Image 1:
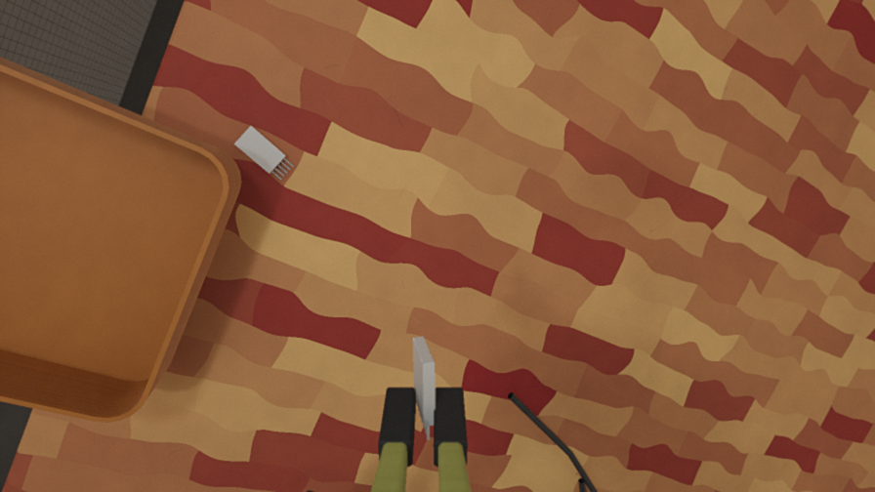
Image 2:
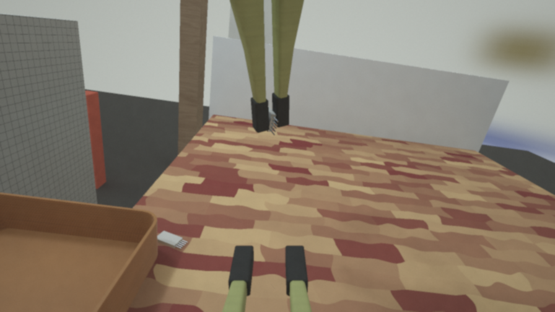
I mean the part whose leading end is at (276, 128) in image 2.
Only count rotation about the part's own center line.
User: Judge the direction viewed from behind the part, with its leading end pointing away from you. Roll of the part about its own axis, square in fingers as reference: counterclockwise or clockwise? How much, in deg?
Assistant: Counterclockwise, 15 deg
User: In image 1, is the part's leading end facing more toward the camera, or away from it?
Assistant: Away
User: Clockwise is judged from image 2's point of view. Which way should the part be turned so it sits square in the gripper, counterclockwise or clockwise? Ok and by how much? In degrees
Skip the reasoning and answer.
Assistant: Counterclockwise, 15 deg
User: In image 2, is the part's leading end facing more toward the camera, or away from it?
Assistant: Toward
